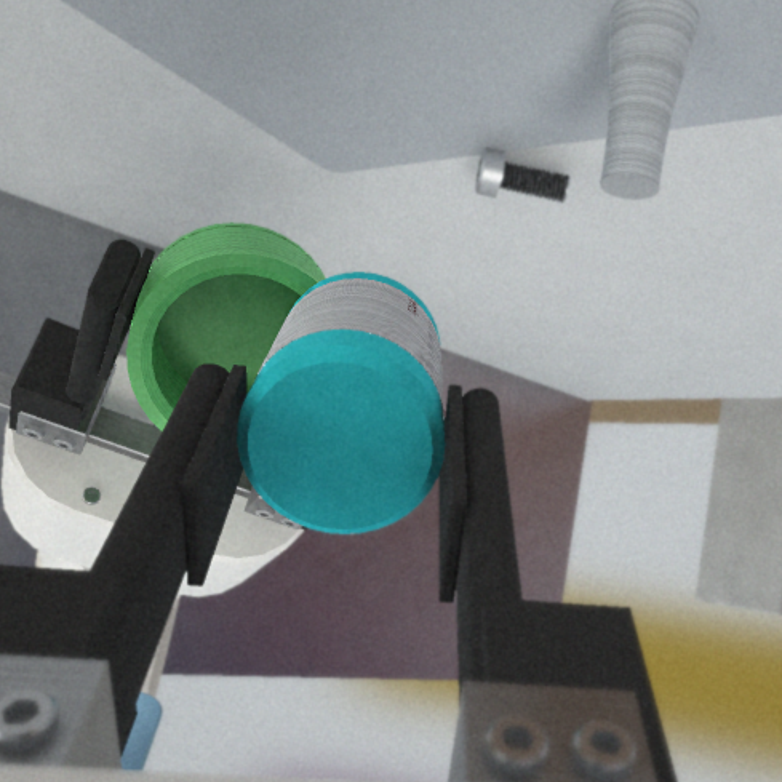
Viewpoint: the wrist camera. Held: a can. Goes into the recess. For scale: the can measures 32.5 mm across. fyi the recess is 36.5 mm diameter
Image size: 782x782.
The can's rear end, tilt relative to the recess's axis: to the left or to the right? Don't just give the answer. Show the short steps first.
Leading end at (362, 347)
50 mm back along its center line: (341, 445)
If it were straight, that would be at (410, 447)
The difference has a component of 65.8 px to the left
At about 6.35 px/mm, that's 65.8 / 6.35 = 10.4 mm
Its rear end leans asin(10.4 / 50) = 12° that way, so its leading end points to the right
Answer: Left

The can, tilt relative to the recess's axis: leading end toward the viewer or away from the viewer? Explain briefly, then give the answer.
Leading end at (362, 347)
50 mm back along its center line: (341, 445)
If it were straight, that would be at (410, 447)
The difference has a component of 17.3 px toward the viewer
At about 5.67 px/mm, that's 17.3 / 5.67 = 3.1 mm
Its rear end leans asin(3.1 / 50) = 4° that way, so its leading end points away from the viewer
Answer: Away

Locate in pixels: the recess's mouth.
(244, 362)

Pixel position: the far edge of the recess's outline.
(269, 438)

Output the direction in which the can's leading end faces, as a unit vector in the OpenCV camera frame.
[-0.06, -0.42, 0.91]

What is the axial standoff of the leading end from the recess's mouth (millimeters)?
5.7 mm

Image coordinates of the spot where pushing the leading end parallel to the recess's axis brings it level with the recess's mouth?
(358, 338)

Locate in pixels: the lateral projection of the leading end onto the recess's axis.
(245, 372)

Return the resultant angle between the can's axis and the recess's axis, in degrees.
12°
